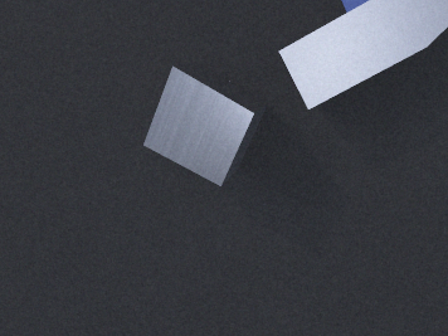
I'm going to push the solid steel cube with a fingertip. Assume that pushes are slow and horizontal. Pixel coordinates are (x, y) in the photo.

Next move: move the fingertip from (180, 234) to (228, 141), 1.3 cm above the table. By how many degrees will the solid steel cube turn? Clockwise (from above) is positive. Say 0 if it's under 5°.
-32
